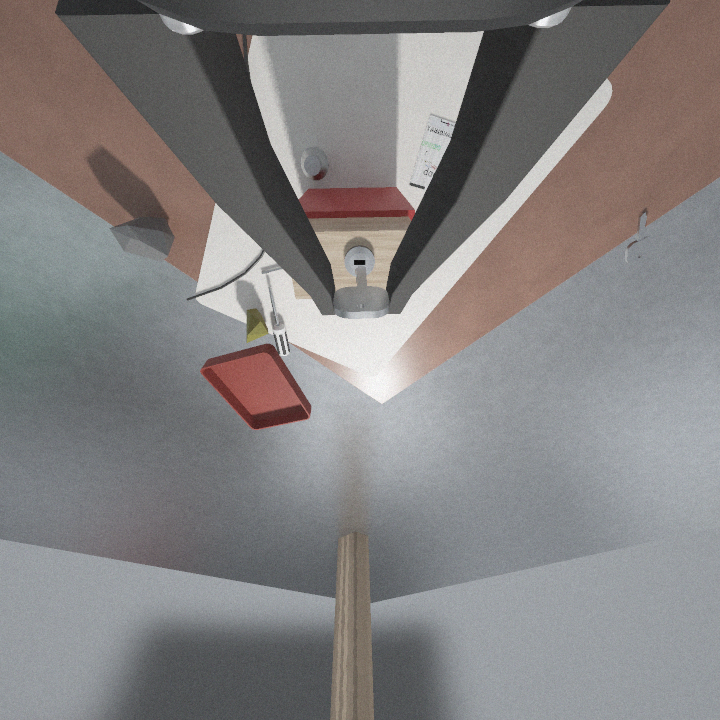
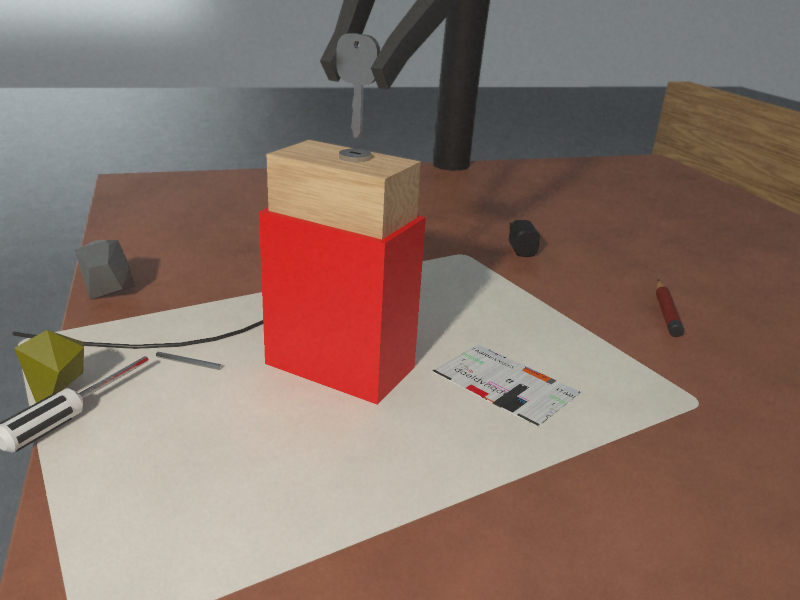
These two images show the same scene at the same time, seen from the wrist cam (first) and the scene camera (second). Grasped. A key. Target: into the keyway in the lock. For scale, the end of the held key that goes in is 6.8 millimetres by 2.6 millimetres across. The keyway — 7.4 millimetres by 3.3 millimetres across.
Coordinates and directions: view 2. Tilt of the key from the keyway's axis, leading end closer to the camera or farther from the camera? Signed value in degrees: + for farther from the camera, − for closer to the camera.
0
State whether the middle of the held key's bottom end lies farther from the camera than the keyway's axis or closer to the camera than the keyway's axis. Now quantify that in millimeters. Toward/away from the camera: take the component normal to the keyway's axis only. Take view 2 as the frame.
farther, 0.2 mm
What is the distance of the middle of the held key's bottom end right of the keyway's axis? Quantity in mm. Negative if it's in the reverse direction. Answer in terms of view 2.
+0.3
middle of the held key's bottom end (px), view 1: (360, 267)
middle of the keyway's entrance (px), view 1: (359, 262)
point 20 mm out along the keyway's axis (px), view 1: (360, 274)
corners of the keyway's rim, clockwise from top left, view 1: (353, 260), (365, 259), (365, 264), (353, 265)
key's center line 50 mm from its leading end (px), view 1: (361, 307)
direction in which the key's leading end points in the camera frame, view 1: [-0.01, -0.64, 0.77]
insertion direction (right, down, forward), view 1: [-0.01, -0.64, 0.77]
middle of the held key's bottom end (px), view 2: (356, 137)
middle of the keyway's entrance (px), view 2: (355, 152)
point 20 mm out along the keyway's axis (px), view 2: (356, 119)
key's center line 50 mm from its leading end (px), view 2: (358, 48)
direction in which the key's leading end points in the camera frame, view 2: [-0.05, 0.89, 0.45]
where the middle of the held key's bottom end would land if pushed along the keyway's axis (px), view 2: (355, 152)
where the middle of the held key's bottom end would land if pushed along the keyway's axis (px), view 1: (359, 262)
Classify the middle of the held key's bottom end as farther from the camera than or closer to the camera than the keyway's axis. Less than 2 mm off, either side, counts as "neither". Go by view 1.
neither
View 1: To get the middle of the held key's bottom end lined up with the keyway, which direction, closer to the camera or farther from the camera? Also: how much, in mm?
farther, 0.3 mm
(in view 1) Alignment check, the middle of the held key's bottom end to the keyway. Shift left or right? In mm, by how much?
left, 0.2 mm
